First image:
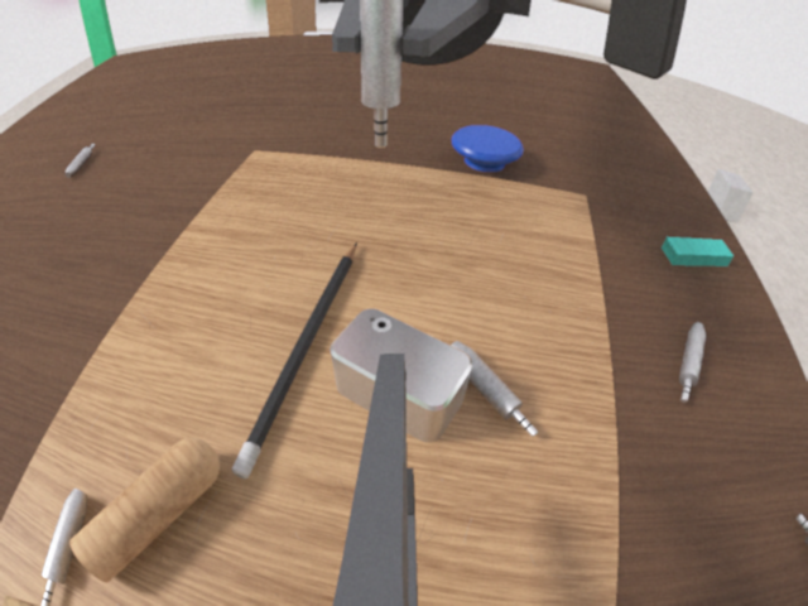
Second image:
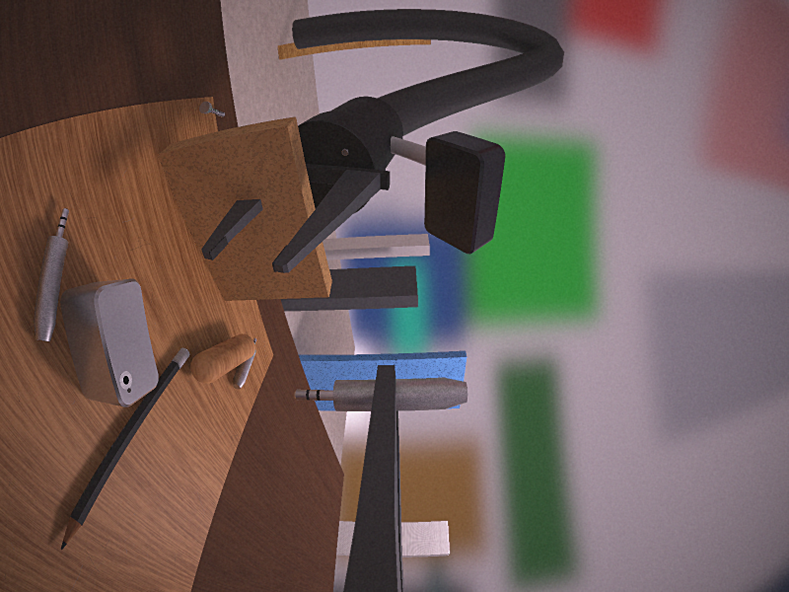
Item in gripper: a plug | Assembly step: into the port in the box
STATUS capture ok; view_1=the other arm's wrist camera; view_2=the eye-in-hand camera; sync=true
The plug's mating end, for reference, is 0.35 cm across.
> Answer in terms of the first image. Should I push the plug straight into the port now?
Yes. It's lined up and straight, so guide it straight in.
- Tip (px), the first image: (380, 145)
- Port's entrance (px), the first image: (381, 324)
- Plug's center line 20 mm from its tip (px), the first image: (381, 80)
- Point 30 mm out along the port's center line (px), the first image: (381, 270)
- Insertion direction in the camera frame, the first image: [-0.03, 0.68, 0.74]
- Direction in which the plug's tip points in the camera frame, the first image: [-0.03, 0.68, 0.74]
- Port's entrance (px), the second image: (126, 380)
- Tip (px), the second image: (295, 394)
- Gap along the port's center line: 79.4 mm
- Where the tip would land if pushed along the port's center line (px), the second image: (125, 380)
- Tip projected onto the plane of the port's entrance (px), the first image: (381, 324)
